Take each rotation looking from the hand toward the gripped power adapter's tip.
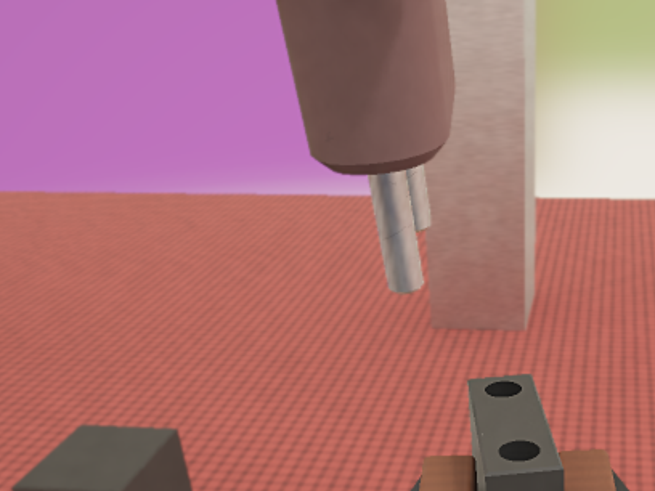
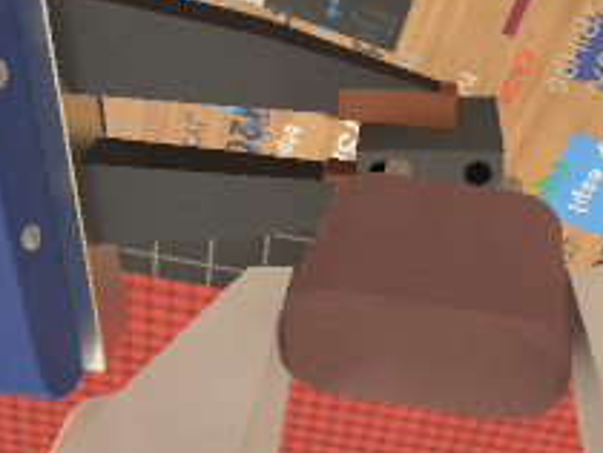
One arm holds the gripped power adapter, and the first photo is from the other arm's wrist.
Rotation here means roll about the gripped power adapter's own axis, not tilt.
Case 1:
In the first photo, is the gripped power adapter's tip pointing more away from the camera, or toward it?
away
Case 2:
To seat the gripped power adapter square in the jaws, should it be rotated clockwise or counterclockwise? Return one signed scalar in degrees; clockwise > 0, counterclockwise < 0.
-6
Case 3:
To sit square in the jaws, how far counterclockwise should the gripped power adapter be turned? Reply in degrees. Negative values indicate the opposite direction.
+6
